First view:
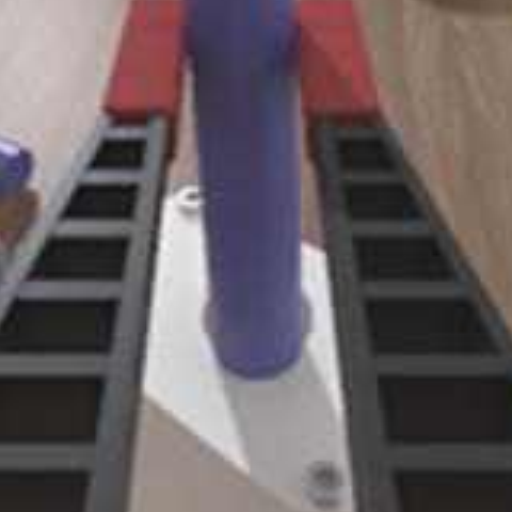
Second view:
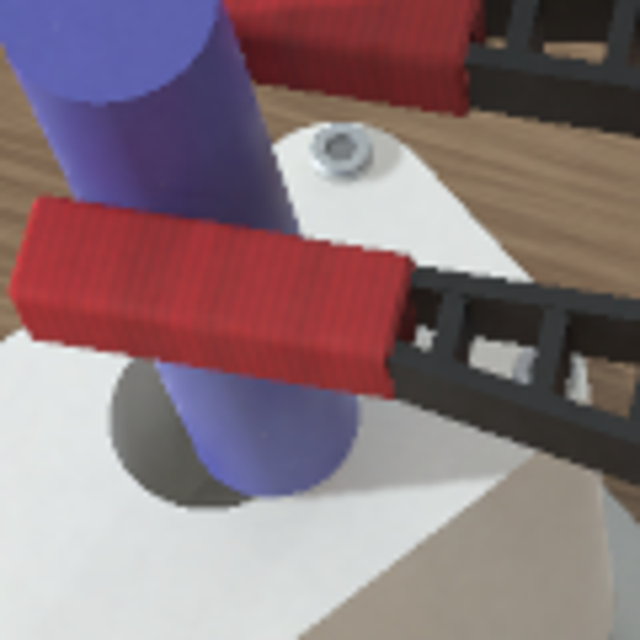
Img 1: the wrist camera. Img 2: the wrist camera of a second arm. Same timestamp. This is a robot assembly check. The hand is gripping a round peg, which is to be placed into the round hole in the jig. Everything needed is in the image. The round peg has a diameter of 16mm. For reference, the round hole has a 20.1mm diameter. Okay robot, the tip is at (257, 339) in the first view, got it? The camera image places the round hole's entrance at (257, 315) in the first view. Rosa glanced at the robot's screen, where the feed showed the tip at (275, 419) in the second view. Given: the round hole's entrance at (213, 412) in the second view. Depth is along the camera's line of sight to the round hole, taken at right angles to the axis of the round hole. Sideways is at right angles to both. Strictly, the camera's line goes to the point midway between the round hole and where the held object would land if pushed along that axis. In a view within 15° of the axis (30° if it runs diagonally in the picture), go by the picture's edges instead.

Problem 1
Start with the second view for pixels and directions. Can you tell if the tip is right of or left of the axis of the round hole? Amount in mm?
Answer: right, 5.3 mm
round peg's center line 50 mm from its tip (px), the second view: (180, 184)
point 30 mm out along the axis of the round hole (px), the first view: (256, 176)
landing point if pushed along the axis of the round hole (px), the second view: (277, 424)
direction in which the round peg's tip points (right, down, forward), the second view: [0.01, 0.31, 0.95]
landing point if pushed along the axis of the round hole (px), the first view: (257, 345)

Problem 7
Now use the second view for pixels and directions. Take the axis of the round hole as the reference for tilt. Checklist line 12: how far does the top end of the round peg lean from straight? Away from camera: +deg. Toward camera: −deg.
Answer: -2°

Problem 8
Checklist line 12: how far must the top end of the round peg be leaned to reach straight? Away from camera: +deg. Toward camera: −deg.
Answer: 2°
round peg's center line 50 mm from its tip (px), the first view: (244, 88)

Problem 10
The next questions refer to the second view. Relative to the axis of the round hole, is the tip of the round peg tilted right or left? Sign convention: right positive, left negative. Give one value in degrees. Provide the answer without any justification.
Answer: 1

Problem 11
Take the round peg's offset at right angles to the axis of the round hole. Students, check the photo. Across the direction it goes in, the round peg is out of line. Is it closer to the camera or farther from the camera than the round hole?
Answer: Closer

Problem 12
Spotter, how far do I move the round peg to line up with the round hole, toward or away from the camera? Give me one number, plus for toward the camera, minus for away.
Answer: -3.4 mm
